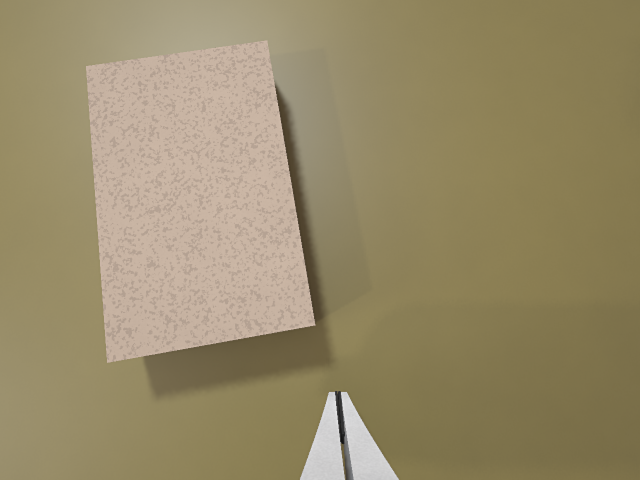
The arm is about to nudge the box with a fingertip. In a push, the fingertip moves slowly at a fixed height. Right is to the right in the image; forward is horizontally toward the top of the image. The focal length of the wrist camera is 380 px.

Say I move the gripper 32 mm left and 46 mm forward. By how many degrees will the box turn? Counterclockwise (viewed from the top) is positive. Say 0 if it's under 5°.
0

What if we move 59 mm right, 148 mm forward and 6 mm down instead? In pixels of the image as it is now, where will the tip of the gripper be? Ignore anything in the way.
(453, 72)
